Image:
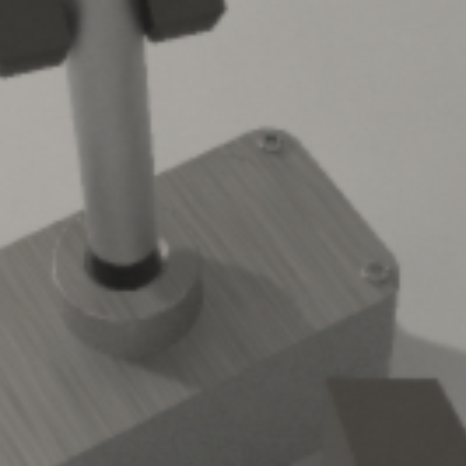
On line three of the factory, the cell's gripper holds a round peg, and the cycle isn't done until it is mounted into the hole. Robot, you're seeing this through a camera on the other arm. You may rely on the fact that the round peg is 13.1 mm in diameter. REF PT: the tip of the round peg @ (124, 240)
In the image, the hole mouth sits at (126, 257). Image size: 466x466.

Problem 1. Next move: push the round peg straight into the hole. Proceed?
Yes. It's lined up and straight, so slide it straight in.
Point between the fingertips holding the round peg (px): (111, 48)
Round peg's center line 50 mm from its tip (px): (104, 52)
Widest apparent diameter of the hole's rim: 72 px
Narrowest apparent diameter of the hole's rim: 57 px
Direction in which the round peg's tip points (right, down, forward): [0.05, 0.61, 0.79]
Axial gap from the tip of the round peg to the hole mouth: 6 mm
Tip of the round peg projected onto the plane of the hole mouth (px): (126, 258)
